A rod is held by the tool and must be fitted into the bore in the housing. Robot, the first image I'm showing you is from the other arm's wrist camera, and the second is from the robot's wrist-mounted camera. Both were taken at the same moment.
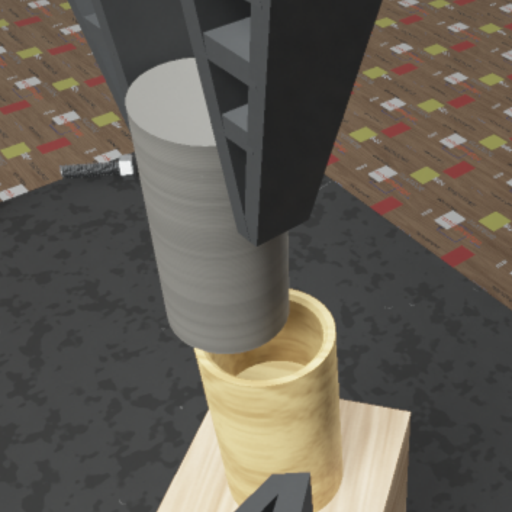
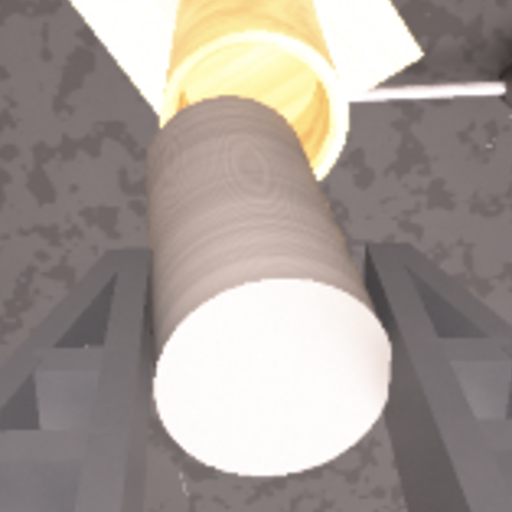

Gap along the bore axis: 8 mm
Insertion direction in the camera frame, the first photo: [-0.03, 0.69, 0.73]
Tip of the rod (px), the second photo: [225, 170]
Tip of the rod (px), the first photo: [229, 307]
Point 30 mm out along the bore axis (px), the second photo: [261, 214]
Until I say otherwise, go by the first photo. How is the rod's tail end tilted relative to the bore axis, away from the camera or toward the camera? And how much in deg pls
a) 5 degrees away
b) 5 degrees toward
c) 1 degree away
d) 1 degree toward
b
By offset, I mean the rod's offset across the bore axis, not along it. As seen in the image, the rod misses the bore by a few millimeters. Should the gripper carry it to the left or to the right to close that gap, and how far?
To the right, 7 mm
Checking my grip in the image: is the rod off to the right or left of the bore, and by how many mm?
Left, 7 mm
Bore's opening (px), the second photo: [253, 121]
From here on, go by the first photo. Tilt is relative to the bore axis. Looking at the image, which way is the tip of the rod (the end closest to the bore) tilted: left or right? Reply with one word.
left
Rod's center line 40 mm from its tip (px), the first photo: [212, 149]
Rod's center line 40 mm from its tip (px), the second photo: [262, 325]
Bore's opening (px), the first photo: [265, 333]
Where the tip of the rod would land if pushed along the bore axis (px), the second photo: [225, 149]
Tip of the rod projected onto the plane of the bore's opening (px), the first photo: [233, 333]
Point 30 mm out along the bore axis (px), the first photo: [248, 222]
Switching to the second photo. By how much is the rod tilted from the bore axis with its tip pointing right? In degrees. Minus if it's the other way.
-6
